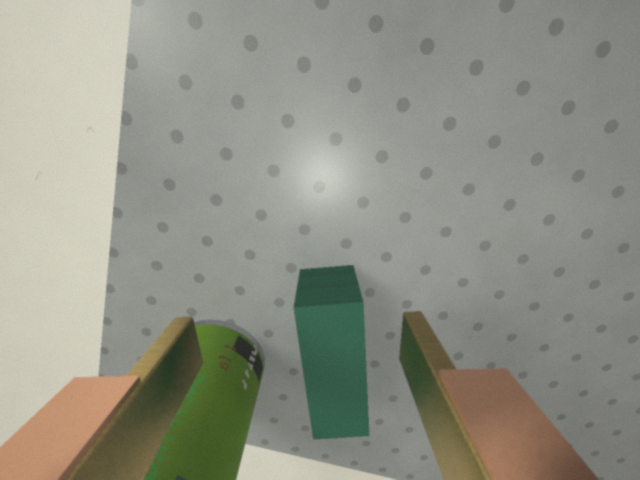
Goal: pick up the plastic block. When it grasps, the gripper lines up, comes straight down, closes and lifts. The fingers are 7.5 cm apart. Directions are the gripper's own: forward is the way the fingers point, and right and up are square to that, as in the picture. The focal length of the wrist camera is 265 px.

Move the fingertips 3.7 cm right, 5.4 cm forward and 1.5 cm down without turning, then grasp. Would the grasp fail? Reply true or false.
true

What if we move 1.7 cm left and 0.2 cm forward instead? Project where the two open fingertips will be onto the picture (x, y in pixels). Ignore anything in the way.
(160, 334) and (353, 330)

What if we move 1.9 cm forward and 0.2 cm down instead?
(219, 313) and (387, 309)
